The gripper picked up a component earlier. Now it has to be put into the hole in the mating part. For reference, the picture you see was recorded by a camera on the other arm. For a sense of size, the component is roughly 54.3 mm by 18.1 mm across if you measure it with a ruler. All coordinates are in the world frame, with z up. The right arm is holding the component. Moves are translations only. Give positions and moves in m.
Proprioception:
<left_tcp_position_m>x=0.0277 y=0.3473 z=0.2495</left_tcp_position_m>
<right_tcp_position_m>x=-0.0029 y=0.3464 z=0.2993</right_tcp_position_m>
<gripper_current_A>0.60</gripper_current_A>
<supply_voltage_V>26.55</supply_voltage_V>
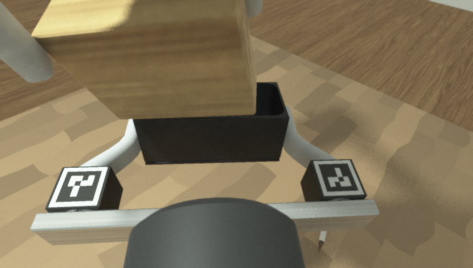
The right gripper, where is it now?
x=-0.0029 y=0.3464 z=0.2993
